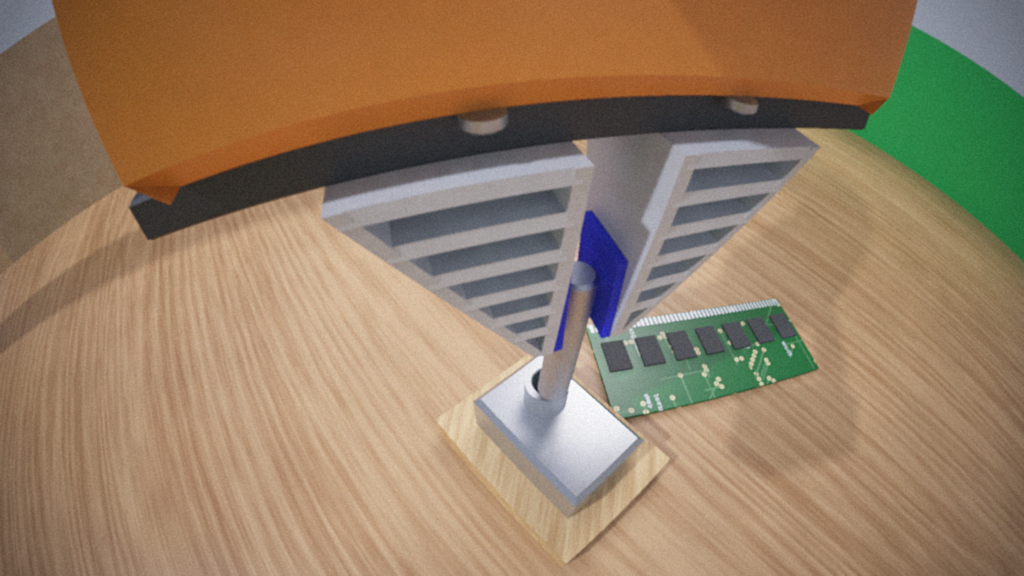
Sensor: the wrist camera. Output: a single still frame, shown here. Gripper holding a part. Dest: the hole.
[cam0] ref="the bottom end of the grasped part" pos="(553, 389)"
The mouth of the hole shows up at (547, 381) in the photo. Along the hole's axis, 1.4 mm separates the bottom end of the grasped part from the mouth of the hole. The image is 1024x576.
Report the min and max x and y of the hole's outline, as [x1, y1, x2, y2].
[532, 367, 563, 394]
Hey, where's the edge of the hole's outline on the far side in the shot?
(550, 367)
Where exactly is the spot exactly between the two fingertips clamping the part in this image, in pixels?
(568, 317)
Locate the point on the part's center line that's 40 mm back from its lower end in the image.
(578, 275)
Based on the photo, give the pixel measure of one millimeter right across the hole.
3.8
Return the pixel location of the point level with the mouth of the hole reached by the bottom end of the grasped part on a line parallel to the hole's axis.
(552, 392)
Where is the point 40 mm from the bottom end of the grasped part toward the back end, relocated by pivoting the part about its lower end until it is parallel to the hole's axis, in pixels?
(571, 277)
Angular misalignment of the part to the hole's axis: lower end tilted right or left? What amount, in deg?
left, 2 degrees
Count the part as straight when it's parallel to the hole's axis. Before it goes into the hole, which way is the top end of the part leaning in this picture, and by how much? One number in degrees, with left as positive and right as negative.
-2°
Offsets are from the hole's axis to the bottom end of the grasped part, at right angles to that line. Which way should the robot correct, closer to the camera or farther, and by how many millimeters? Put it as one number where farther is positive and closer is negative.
+3 mm
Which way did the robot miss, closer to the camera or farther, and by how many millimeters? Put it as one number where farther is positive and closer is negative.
-3 mm
